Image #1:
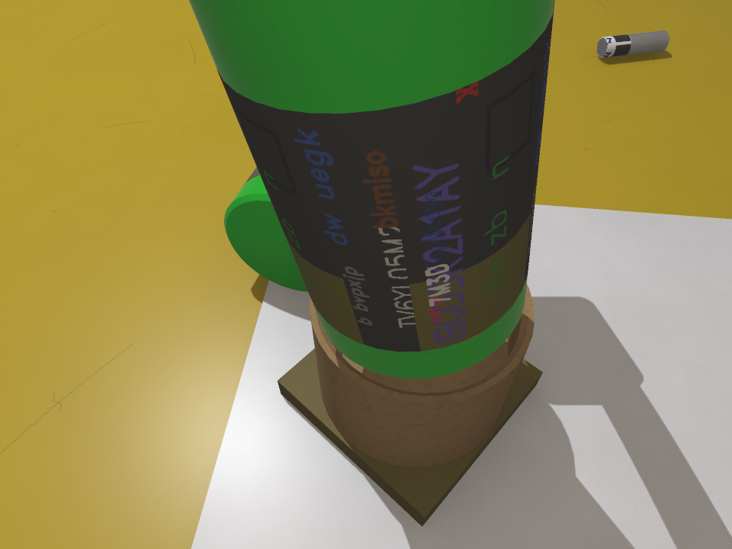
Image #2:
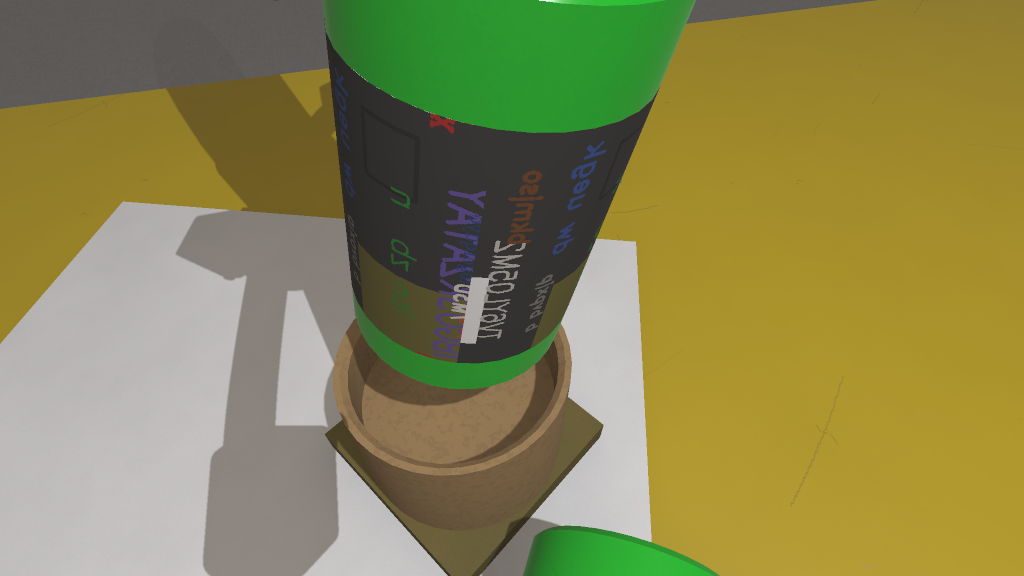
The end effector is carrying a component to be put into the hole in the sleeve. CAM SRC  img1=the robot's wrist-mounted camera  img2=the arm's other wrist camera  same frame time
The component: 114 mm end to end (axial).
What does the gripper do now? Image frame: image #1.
Tilt the component's top 10° right, pivoting on its bottom. Shift the component 9.6 mm away from the camera. Then guide it straight in.
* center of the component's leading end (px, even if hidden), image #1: (418, 290)
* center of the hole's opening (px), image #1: (421, 299)
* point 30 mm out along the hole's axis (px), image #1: (429, 237)
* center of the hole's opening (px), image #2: (453, 357)
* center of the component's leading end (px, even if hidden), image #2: (459, 301)
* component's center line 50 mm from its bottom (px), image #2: (479, 169)
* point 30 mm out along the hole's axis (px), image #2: (444, 298)
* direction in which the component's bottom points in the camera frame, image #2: [-0.17, 0.62, 0.77]
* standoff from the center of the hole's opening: 17.0 mm
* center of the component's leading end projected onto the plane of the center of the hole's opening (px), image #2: (463, 333)
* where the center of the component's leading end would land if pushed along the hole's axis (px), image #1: (414, 322)
